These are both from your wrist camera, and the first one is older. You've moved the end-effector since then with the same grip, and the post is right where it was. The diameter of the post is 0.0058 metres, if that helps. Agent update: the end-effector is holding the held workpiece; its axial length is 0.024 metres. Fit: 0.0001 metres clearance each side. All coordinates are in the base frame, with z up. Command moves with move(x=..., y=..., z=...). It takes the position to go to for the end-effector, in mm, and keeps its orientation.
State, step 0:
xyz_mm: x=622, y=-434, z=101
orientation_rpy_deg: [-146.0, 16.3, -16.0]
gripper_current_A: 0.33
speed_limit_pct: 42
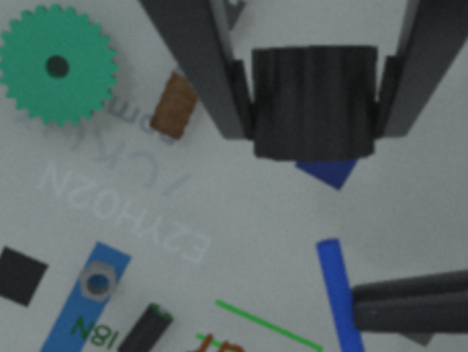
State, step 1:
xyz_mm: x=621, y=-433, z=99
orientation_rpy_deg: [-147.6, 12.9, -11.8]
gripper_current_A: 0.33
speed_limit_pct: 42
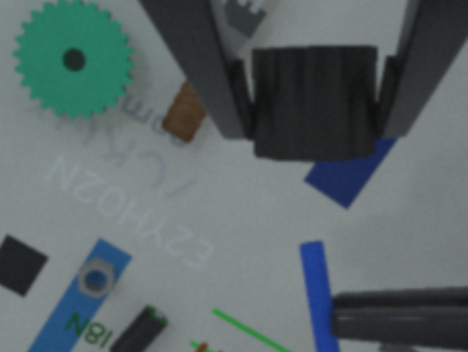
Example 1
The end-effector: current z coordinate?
99
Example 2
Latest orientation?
[-147.6, 12.9, -11.8]
